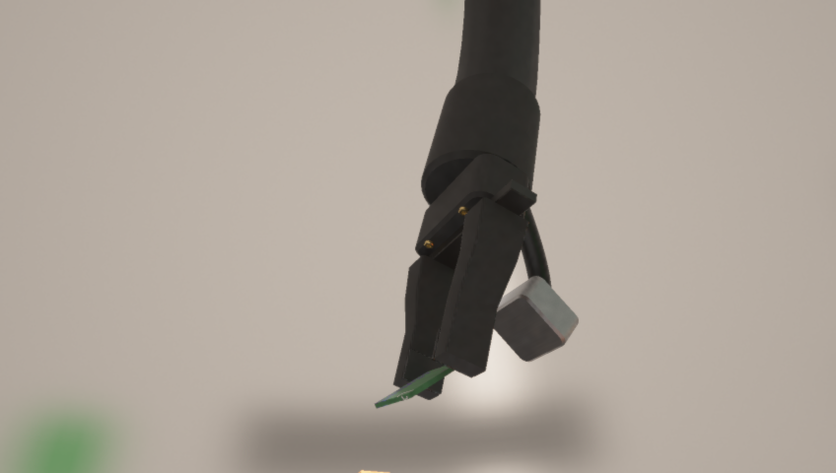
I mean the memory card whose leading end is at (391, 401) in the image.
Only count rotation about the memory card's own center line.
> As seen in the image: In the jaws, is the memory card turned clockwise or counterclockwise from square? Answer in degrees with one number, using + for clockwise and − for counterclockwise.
+7
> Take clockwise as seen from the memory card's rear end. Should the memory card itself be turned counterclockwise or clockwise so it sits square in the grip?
clockwise
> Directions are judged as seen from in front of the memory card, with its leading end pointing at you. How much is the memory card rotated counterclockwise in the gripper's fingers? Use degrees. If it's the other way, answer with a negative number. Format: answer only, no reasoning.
-7
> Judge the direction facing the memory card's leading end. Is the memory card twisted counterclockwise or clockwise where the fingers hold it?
clockwise
